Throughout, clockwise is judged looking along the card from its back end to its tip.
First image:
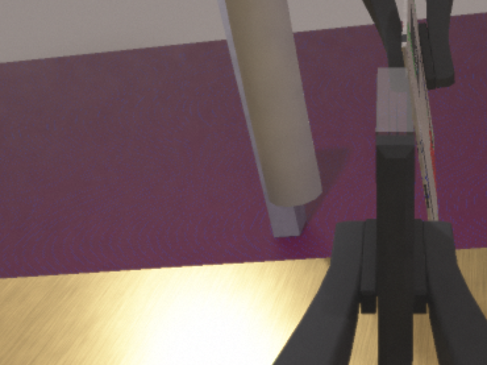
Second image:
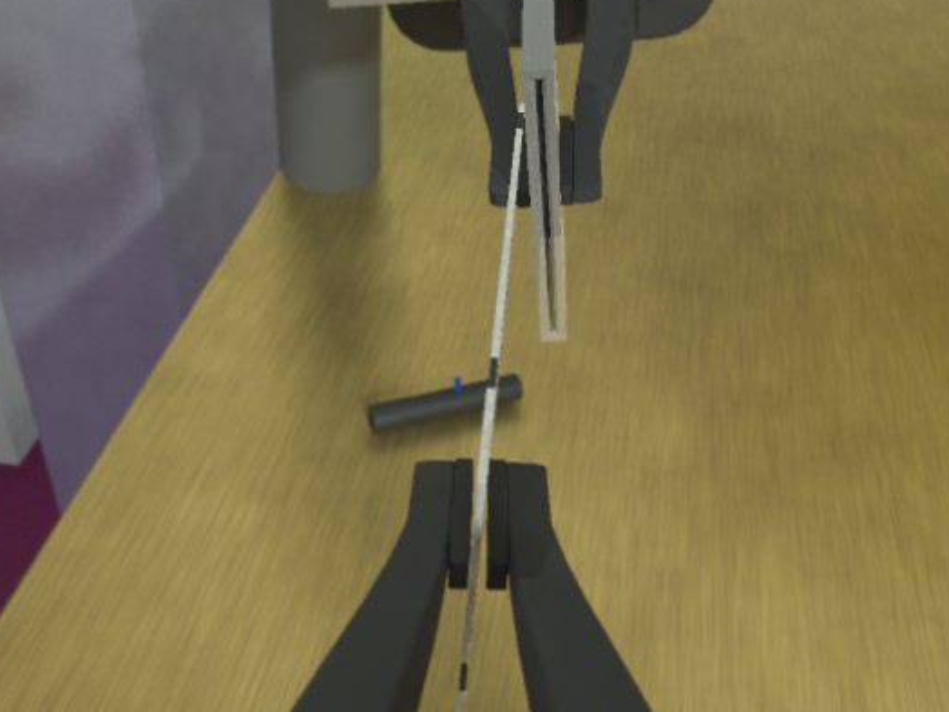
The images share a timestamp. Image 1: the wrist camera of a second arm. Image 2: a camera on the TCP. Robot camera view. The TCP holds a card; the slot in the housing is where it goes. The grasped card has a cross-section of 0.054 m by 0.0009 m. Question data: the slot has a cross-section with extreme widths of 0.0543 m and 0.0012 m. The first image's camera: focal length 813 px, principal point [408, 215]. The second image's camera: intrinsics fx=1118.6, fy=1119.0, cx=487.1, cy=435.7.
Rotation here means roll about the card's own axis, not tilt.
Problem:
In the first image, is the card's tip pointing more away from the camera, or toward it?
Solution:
Toward
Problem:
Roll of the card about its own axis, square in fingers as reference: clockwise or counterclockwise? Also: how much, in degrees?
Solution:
2.6° clockwise
